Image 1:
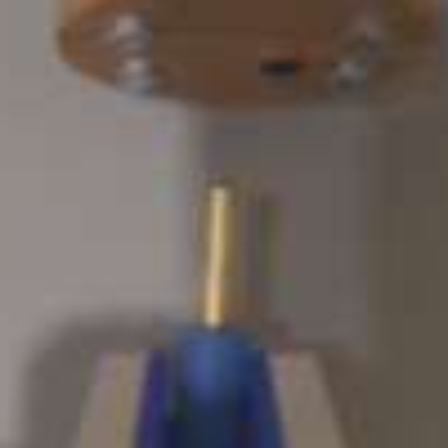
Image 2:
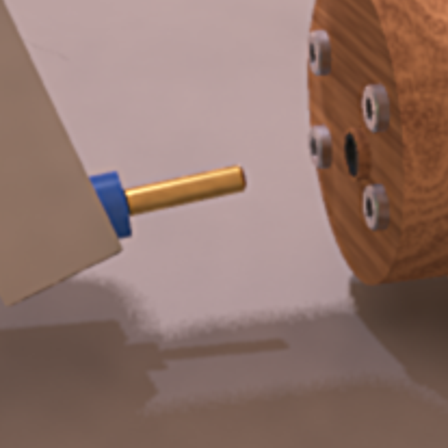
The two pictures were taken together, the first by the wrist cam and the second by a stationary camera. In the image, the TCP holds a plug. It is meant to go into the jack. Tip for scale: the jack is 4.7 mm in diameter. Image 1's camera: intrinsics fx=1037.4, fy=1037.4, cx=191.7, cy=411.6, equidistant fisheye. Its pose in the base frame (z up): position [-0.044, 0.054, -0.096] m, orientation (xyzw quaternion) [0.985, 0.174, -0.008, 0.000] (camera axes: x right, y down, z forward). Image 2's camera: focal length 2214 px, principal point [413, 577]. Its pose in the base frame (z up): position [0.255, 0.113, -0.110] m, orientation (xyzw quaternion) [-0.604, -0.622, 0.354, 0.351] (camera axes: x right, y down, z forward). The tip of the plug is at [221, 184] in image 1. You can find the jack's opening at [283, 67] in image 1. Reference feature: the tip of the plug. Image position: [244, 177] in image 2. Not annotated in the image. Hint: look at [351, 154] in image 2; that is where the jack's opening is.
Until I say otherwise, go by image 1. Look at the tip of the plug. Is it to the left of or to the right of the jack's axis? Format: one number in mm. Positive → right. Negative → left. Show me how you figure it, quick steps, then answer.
Leading end at [221, 184], jack at [283, 67]
Gap along the axis ≈ 14.0 mm
Pushed straight in, it lands at [219, 78]
Its miss has a component of 63.8 px left
Scale that way ≈ 8.01 px/mm
Offset = 63.8 / 8.01 = 8.0 mm
Final answer: -8.0
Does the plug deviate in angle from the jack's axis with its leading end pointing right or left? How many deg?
Right, 4°
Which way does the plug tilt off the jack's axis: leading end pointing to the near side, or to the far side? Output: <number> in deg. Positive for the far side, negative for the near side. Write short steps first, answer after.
If it were straight, the plug would be seen about 77° from end-on
It's seen about 85° from end-on
Its back end leans 85 - 77 = 8° to the far side, so its leading end points to the near side
Final answer: -8
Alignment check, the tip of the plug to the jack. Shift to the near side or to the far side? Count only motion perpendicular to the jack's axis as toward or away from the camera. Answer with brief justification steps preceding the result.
Image 1: leading end at [221, 184], jack at [283, 67]
Image 2: leading end at [244, 177], jack at [351, 154]
Let g be the gap along the axis, d the offset away from image 1's camera, and s the offset to the right in image 1
s ≈ -8.0 mm
In image 1 it looks 14.5 mm out along the axis: 0.94 g + 0.33 d + 0.01 s = 14.5
In image 2 it looks 1.6 mm across the axis (down is positive): 0.95 d + 0.3 s = 1.6
Solving: g = 14.0 mm, d = 4.2 mm
Final answer: Near side
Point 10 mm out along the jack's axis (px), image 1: [285, 144]
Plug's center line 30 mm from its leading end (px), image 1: [209, 423]
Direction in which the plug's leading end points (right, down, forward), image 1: [0.05, -0.99, -0.13]
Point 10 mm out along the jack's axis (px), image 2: [284, 162]
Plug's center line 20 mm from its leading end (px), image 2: [110, 206]
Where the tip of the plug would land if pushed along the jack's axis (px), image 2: [335, 167]
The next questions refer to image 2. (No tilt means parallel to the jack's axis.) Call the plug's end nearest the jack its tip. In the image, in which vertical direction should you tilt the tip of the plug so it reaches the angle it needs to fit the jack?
Down
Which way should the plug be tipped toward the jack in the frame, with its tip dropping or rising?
dropping
